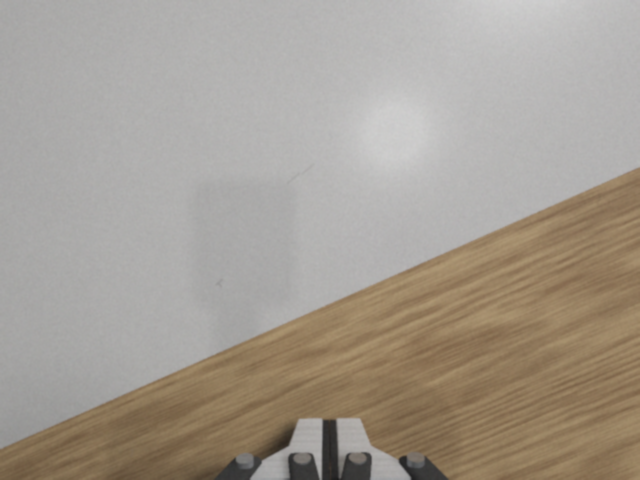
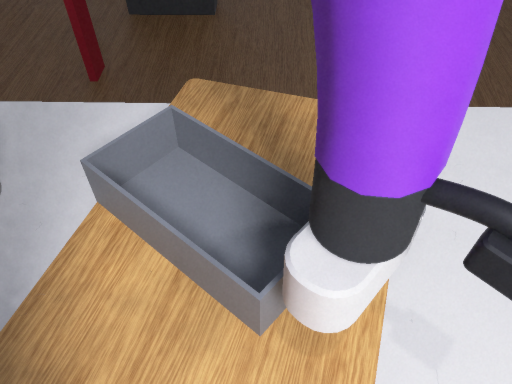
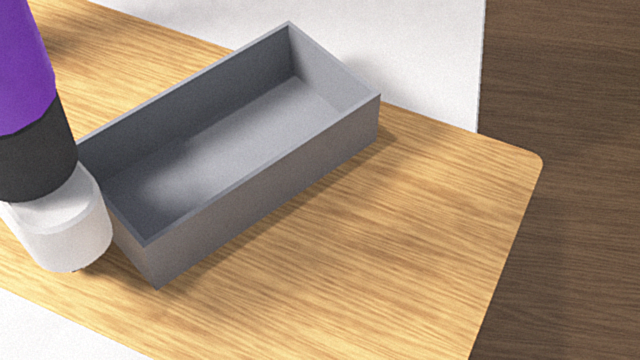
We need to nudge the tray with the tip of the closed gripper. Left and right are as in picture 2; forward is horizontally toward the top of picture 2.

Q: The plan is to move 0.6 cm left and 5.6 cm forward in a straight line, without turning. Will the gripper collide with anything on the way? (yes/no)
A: yes
